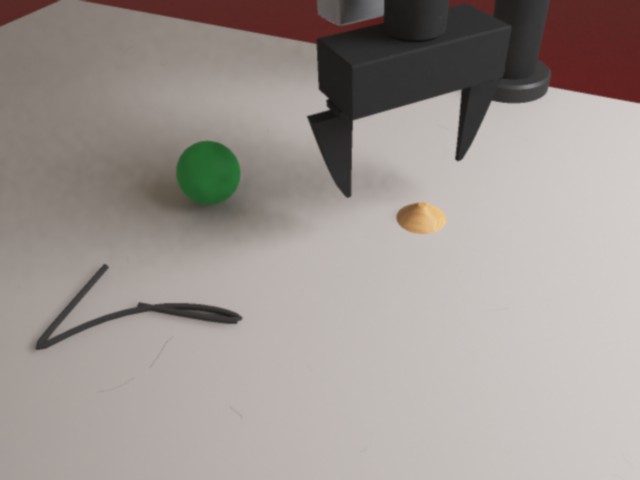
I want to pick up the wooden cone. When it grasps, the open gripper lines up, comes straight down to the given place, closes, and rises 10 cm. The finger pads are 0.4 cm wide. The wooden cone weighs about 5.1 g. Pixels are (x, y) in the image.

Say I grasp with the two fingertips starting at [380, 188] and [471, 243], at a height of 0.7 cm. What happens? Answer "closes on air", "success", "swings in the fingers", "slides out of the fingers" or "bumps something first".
slides out of the fingers
